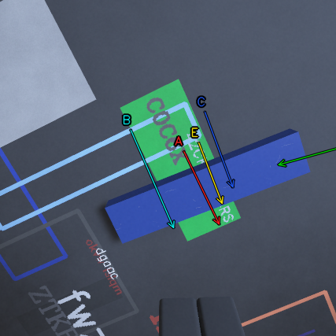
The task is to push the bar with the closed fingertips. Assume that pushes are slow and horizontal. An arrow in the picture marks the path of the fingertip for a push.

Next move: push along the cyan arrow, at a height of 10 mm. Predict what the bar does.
It slides, and turns counterclockwise by about 30° (seen from above).
